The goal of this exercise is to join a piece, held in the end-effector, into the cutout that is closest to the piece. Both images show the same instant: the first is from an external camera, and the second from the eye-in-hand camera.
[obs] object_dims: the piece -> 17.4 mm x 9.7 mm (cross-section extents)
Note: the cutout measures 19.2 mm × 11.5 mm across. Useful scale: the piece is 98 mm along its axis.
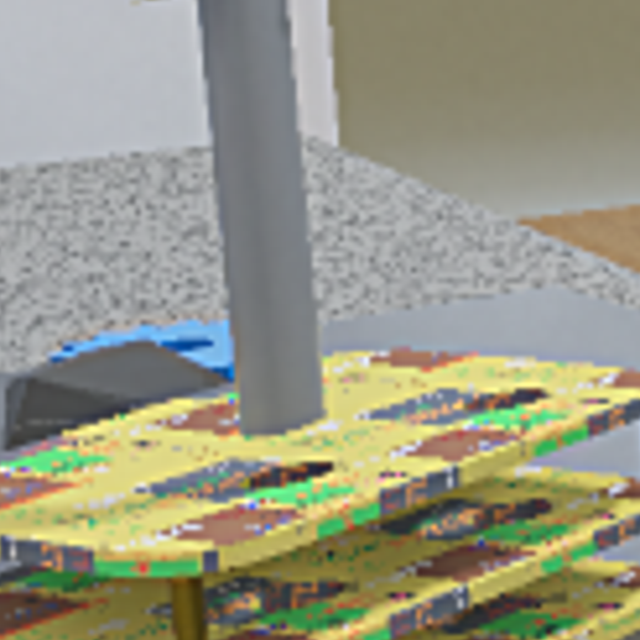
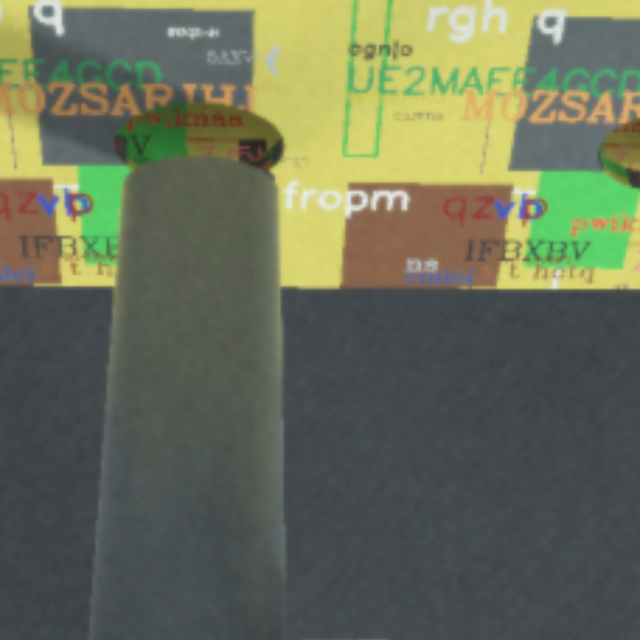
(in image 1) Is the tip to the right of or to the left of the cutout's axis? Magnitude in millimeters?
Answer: 0 mm

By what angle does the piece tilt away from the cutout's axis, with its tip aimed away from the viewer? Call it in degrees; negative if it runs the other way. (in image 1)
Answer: +1.8

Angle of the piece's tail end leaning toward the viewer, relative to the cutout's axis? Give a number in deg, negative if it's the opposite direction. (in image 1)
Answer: +1.8

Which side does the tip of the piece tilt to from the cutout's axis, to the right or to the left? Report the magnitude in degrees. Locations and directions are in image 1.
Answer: 0.6 degrees right

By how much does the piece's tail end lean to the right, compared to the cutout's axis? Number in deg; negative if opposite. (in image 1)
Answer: -0.6
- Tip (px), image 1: (283, 424)
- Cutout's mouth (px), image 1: (287, 475)
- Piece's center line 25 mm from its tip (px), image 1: (268, 266)
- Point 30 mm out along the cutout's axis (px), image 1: (271, 285)
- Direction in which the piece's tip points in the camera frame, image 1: [0.07, 0.96, 0.25]
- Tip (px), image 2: (200, 191)
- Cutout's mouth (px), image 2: (200, 145)
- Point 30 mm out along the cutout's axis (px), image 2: (203, 326)
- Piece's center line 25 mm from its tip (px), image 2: (196, 350)
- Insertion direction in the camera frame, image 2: [-0.06, -0.79, 0.61]
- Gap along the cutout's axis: 8 mm
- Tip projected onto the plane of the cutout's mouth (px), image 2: (200, 146)
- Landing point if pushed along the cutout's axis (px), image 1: (288, 475)
